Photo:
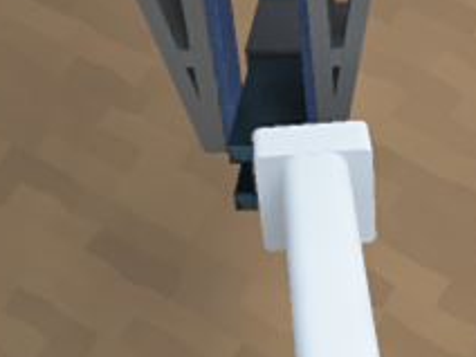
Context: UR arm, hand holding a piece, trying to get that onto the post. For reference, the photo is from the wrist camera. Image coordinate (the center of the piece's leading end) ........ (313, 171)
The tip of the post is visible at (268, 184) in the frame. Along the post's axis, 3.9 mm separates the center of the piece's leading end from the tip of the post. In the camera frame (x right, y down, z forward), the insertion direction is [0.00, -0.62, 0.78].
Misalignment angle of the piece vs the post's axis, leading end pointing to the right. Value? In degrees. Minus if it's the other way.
-8

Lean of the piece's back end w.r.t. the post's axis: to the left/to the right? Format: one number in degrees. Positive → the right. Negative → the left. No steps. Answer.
8

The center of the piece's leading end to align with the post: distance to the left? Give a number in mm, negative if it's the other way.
7.4

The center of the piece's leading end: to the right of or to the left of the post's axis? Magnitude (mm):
7.4 mm right

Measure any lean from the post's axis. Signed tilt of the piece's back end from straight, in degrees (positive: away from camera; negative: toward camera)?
+2°

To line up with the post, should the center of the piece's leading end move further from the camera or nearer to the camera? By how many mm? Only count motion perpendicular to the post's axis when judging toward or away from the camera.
6.6 mm further
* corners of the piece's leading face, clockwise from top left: (251, 128), (366, 119), (370, 211), (263, 221)
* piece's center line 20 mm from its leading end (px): (322, 242)
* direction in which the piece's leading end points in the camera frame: [-0.13, -0.66, 0.74]
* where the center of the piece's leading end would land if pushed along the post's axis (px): (315, 160)
